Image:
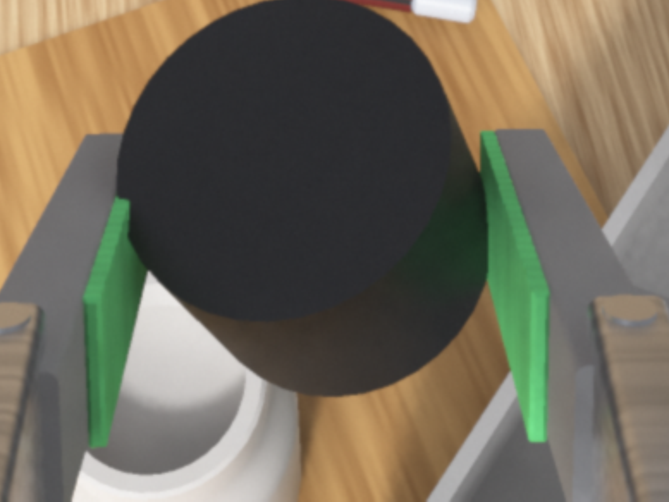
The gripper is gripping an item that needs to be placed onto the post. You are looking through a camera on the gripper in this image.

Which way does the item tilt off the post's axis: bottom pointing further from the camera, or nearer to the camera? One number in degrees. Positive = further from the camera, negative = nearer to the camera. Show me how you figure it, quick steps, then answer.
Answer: Bottom at (342, 240)
20 mm back along its center line: (297, 173)
If it were straight, that would be at (344, 173)
The difference has a component of 9.9 px further from the camera
At about 8.72 px/mm, that's 9.9 / 8.72 = 1.1 mm
Its tail end leans asin(1.1 / 20) = 3° that way, so its bottom points nearer to the camera
=> -3
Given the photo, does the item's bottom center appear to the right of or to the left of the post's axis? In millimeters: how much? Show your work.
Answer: Bottom at (342, 240), post at (152, 375)
Gap along the axis ≈ 41.8 mm
Pushed straight on, it lands at (339, 346)
Its miss has a component of 188.7 px to the right
Scale that way ≈ 7.08 px/mm
Offset = 188.7 / 7.08 = 26.7 mm
=> right, 26.7 mm
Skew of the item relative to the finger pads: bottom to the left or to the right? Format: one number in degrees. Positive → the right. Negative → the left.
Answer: 15
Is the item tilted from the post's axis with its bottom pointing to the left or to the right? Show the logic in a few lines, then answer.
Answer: Bottom at (342, 240)
20 mm back along its center line: (297, 173)
If it were straight, that would be at (344, 173)
The difference has a component of 45.7 px to the left
At about 9.22 px/mm, that's 45.7 / 9.22 = 5.0 mm
Its tail end leans asin(5.0 / 20) = 14° that way, so its bottom points to the right
=> right
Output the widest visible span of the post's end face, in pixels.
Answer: 229 px
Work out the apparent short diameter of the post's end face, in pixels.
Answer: 212 px
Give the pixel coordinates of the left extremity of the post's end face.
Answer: (43, 395)
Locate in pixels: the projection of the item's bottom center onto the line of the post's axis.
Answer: (118, 274)
